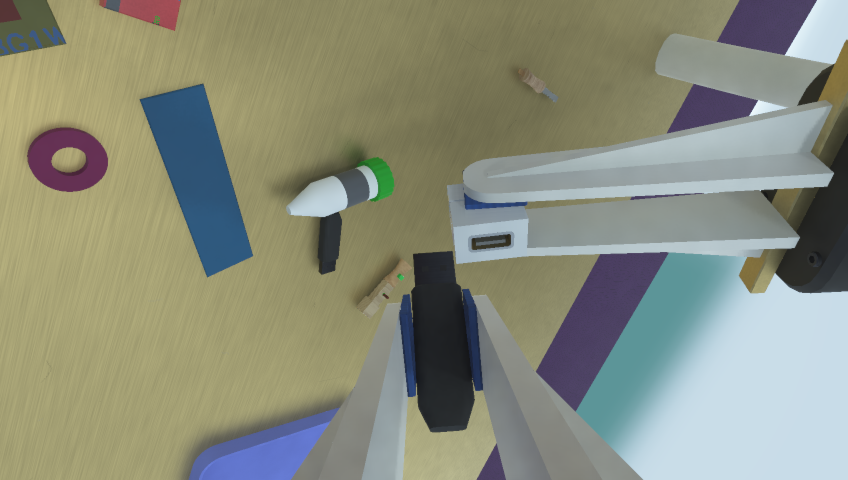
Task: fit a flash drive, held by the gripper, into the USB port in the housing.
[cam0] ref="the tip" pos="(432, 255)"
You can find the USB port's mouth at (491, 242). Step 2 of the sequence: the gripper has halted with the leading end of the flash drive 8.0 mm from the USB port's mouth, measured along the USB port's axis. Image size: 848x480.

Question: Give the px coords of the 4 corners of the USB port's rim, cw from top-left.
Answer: (471, 238), (510, 233), (510, 245), (471, 250)
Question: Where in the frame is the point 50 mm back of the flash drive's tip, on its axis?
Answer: (448, 428)
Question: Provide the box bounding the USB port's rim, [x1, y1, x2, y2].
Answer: [471, 233, 510, 250]
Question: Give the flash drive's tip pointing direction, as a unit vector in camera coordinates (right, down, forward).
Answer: [-0.07, -0.84, 0.54]
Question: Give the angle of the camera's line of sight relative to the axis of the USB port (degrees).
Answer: 42.1°
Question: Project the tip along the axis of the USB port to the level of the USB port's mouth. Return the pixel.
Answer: (431, 238)
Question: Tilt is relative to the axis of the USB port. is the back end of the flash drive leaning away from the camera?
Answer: yes
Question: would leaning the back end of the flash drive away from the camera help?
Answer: no
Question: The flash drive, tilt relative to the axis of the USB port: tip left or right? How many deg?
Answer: Right, 1.8°
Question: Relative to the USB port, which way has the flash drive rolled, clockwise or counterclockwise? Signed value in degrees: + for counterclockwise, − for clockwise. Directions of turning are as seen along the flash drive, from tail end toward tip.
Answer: -3.7
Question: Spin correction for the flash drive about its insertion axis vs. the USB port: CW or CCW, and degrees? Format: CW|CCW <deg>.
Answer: CCW 3.7
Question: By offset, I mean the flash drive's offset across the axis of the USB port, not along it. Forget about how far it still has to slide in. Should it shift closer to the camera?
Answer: No
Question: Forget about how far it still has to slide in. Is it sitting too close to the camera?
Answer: Yes
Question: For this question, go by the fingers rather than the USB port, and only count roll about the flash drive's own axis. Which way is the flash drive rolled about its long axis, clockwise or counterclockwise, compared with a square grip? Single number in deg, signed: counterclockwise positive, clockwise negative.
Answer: -2.2
